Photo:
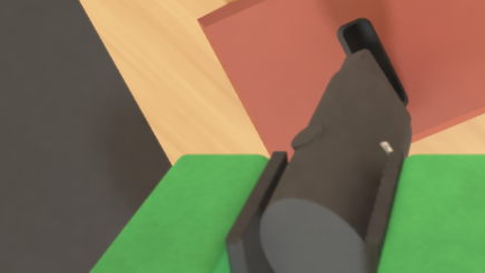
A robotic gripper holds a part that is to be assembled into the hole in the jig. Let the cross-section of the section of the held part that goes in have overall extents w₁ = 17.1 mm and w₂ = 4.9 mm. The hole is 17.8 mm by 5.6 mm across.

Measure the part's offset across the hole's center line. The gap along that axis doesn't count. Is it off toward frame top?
No
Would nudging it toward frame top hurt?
No
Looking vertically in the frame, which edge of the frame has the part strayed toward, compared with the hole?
The bottom edge
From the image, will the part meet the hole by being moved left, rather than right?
Yes
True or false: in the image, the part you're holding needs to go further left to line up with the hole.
True
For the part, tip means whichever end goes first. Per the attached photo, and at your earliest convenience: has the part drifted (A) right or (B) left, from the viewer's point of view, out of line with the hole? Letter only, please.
A
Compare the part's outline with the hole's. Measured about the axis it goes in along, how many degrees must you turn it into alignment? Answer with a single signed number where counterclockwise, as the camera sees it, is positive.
-3 degrees
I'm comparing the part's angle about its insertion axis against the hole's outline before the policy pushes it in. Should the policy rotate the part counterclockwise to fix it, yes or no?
No.
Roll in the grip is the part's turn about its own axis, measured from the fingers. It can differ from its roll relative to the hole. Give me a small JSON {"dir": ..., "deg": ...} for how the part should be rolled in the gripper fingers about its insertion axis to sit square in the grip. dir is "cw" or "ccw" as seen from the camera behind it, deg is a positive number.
{"dir": "cw", "deg": 27}
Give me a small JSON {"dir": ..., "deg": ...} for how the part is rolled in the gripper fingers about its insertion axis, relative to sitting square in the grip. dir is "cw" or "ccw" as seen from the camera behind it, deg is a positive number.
{"dir": "ccw", "deg": 27}
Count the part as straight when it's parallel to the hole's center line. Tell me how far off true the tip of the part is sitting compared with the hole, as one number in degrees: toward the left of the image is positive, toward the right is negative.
3°
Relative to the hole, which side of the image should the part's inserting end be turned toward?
Right
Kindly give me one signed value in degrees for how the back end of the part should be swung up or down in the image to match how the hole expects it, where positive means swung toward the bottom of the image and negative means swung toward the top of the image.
-9°
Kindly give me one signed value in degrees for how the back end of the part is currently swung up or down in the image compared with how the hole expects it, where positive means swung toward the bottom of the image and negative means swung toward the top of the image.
+9°
